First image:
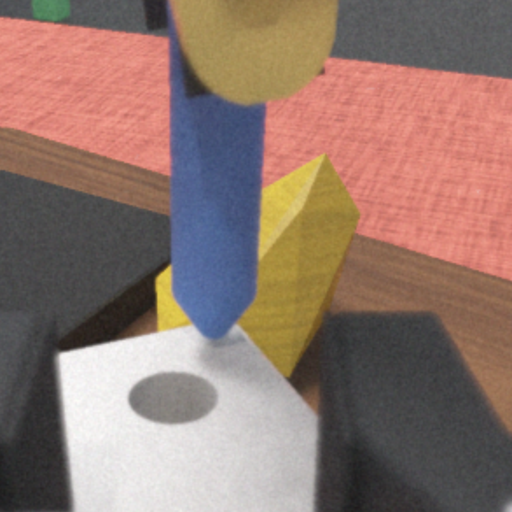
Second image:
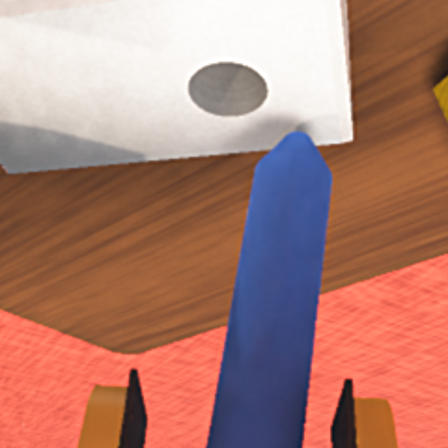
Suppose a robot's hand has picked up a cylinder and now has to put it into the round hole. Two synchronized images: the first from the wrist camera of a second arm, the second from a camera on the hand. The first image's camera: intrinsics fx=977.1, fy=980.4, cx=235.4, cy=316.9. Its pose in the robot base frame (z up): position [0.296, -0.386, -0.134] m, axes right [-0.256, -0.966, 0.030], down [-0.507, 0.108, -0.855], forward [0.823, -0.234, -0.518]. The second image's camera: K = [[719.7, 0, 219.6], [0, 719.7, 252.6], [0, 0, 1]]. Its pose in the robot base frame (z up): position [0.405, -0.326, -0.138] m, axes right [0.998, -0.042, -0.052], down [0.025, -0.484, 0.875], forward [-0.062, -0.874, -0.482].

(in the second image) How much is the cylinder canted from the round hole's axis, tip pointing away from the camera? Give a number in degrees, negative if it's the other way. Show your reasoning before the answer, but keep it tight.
If it were straight, the cylinder would be seen about 52° from end-on
It's seen about 50° from end-on
Its tail end leans 52 - 50 = 2° toward the camera, so its tip points away from the camera
Answer: +2
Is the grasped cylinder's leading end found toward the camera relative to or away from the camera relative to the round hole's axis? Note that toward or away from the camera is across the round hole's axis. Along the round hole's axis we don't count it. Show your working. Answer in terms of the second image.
The second image: tip at [298, 140], round hole at [227, 90]
The first image: tip at [213, 330], round hole at [173, 396]
Let g be the gap along the axis, d the offset away from the second image's camera, and s the offset to the right in the second image
s ≈ 10.9 mm
In the second image it looks 6.8 mm out along the axis: 0.75 g + 0.66 d - 0.04 s = 6.8
In the first image it looks 5.7 mm across the axis (right is positive): 0.98 d - 0.19 s = 5.7
Solving: g = 2.7 mm, d = 7.9 mm
Answer: Away
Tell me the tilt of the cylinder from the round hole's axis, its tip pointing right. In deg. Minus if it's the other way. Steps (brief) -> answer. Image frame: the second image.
Tip at [298, 140]
30 mm back along its center line: [273, 313]
If it were straight, that would be at [298, 317]
The difference has a component of 25.3 px left
At about 7.45 px/mm, that's 25.3 / 7.45 = 3.4 mm
Its tail end leans asin(3.4 / 30) = 7° that way, so its tip points right
Answer: +7
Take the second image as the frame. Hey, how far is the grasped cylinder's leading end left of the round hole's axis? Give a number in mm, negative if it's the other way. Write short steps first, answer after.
Tip at [298, 140], round hole at [227, 90]
Gap along the axis ≈ 2.7 mm
Pushed straight in, it lands at [298, 126]
Its miss has a component of 71.5 px right
Scale that way ≈ 6.57 px/mm
Offset = 71.5 / 6.57 = 10.9 mm
Answer: -10.9
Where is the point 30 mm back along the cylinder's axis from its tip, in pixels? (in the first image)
[217, 138]
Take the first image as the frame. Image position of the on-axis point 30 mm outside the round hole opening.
[172, 186]
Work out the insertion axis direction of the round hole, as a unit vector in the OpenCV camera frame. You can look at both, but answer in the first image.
[-0.03, 0.86, 0.52]
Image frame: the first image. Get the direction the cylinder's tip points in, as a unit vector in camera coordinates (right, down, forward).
[-0.03, 0.79, 0.61]
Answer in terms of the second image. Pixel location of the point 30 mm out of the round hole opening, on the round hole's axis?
[216, 270]
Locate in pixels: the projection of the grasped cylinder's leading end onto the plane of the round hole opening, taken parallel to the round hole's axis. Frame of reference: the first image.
[213, 346]
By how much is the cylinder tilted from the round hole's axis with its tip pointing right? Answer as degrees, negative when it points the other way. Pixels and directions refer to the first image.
0
